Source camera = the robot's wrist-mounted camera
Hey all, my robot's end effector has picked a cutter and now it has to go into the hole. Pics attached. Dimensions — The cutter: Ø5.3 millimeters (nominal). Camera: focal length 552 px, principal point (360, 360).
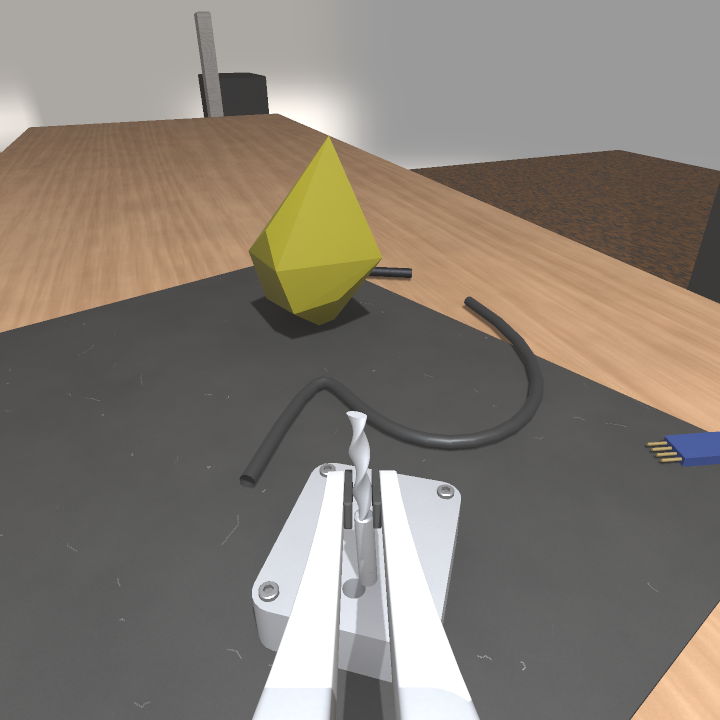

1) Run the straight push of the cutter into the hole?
Not yet. Swing the cutter's top 2° right, pivoting on its lower end. Move the cutter 4.2 mm left and 2.5 mm closer to the camera. Then slide it straight in.
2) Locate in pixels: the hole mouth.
(353, 588)
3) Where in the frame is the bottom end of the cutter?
(368, 579)
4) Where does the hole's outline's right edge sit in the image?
(365, 588)
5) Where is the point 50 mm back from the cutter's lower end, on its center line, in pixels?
(358, 444)
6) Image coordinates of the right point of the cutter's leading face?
(375, 579)
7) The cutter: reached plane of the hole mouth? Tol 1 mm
Yes
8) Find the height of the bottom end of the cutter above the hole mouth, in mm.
0.2 mm
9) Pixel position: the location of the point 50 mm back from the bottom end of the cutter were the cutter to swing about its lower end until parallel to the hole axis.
(367, 443)
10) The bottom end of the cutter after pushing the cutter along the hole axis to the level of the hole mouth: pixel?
(368, 580)
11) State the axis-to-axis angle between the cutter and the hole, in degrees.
2°
